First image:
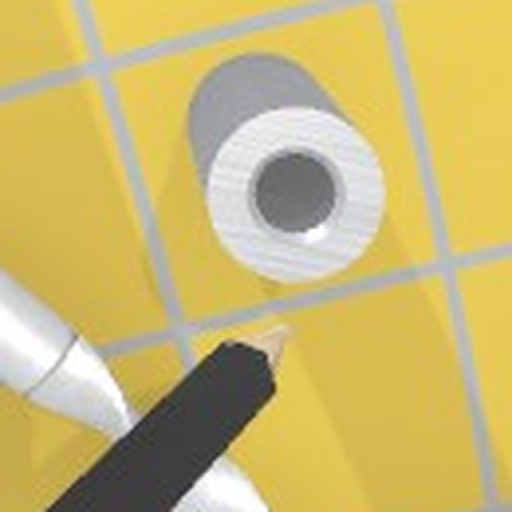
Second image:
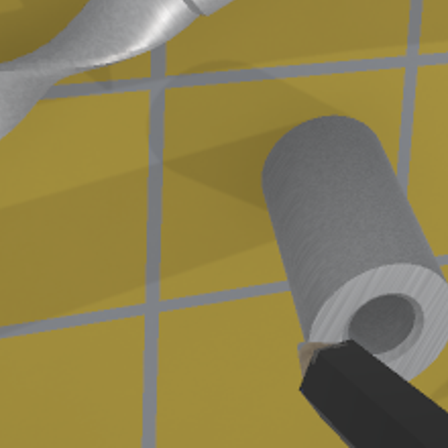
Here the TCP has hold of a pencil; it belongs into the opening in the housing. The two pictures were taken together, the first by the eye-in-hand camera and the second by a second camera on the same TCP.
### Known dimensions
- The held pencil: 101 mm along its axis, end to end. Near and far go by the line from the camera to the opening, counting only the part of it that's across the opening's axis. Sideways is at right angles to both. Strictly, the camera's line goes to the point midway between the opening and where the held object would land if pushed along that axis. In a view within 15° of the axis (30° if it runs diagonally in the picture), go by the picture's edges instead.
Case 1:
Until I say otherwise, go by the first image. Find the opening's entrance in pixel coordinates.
[296, 195]
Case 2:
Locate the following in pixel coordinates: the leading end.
[285, 328]
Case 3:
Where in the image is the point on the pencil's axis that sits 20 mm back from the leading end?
[223, 393]
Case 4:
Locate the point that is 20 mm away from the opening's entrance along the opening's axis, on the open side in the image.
[320, 244]
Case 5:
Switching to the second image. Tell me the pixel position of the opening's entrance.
[383, 329]
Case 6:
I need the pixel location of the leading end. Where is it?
[300, 346]
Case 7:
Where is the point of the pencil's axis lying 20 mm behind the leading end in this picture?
[348, 388]
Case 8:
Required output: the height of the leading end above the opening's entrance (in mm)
6.5
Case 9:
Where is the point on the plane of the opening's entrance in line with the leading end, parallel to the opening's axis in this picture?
[291, 313]
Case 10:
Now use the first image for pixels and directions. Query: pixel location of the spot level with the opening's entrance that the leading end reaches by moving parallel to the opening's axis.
[279, 309]
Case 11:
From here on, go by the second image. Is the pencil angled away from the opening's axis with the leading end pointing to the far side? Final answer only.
yes
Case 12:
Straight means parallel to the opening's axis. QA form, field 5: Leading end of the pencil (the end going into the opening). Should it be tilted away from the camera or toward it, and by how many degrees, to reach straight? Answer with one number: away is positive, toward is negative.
-22°
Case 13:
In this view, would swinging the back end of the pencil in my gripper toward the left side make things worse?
No
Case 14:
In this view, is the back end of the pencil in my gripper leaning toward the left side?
No
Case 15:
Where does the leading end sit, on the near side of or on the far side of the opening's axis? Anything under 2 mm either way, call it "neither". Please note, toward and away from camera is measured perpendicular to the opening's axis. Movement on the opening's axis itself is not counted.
near side
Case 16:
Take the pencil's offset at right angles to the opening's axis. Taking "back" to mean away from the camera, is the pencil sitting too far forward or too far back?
too far forward
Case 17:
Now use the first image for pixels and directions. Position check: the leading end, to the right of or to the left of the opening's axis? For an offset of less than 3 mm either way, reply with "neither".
left
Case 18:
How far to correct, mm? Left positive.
-6.7 mm
